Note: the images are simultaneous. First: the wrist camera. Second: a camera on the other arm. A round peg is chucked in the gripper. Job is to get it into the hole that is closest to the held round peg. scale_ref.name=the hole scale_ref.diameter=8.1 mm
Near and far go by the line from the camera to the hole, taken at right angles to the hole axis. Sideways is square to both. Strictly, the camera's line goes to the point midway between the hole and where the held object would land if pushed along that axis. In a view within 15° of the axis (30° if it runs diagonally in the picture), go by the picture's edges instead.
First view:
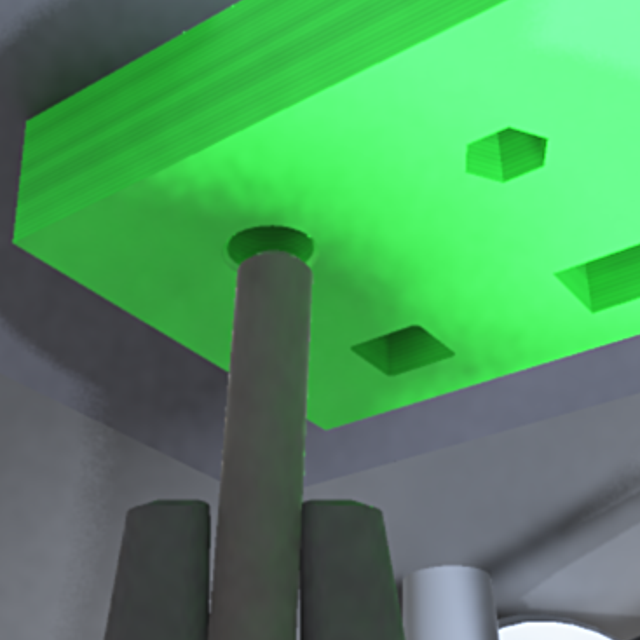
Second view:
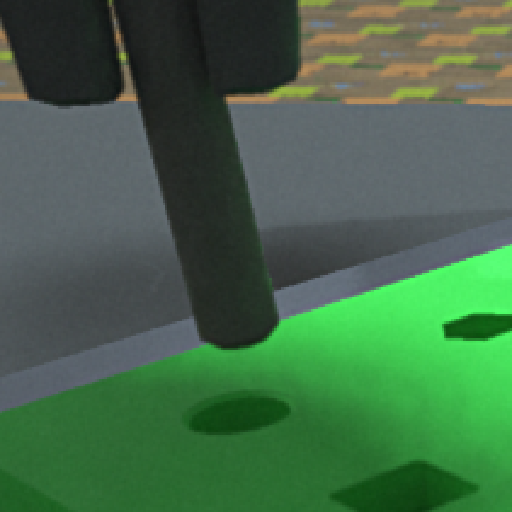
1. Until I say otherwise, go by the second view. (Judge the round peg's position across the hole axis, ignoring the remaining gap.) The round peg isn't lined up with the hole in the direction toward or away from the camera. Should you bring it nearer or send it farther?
Nearer
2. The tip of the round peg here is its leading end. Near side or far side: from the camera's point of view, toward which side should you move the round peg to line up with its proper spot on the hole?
Near side
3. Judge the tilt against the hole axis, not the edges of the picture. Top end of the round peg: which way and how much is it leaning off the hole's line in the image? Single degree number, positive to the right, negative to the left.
-3.4°
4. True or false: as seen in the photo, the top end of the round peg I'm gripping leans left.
True
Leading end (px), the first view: (275, 264)
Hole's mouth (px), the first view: (270, 253)
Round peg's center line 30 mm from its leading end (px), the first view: (254, 597)
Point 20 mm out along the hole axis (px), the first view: (271, 450)
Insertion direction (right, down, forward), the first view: [0.00, -0.89, 0.46]
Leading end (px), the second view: (242, 339)
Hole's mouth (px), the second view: (239, 411)
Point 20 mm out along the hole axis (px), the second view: (197, 185)
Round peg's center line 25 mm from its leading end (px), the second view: (171, 55)
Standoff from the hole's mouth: 0.0045 m
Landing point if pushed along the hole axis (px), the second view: (251, 387)
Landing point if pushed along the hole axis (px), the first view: (275, 222)
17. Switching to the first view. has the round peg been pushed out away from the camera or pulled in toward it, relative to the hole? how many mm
pulled in toward the camera, 5.0 mm
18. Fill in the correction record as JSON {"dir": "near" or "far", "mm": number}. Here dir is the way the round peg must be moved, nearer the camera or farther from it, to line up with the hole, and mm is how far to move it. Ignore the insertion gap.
{"dir": "far", "mm": 5.0}
